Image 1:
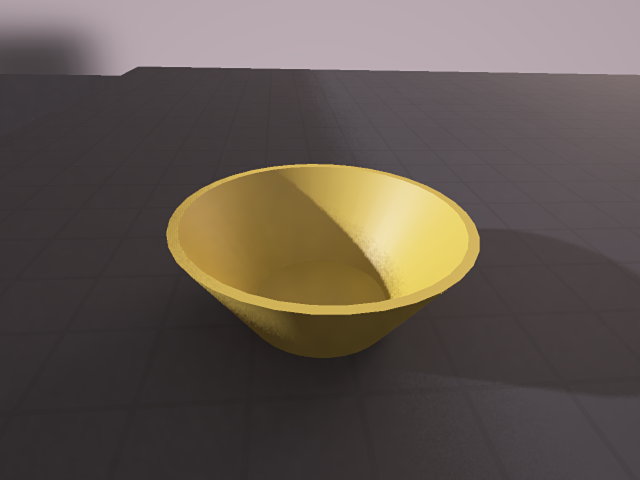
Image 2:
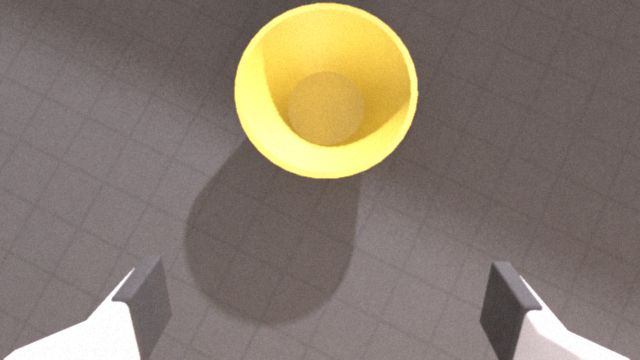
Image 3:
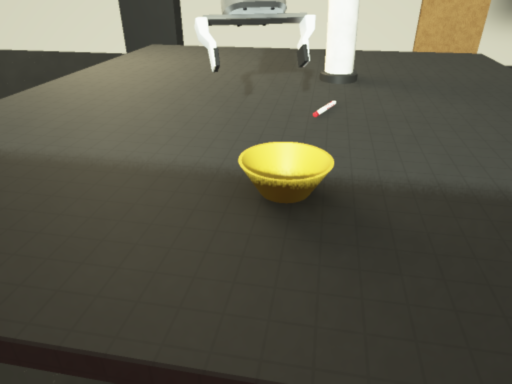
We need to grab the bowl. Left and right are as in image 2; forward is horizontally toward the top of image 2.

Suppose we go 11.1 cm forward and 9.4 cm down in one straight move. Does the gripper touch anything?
Yes.
